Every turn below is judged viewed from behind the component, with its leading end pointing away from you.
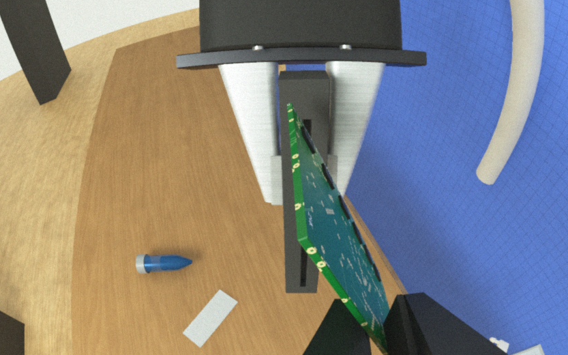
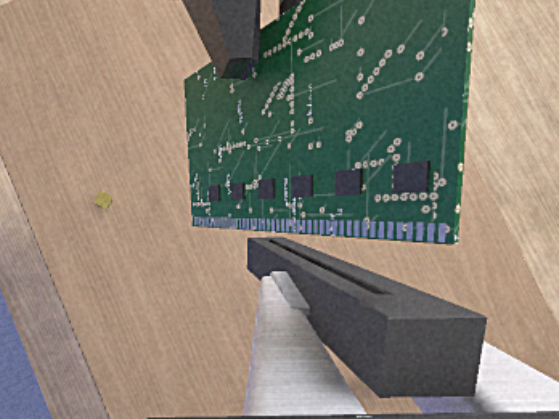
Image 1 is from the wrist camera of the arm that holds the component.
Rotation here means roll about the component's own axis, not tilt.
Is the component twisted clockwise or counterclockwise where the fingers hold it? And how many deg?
counterclockwise, 27 deg
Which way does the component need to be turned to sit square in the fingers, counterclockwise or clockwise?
clockwise
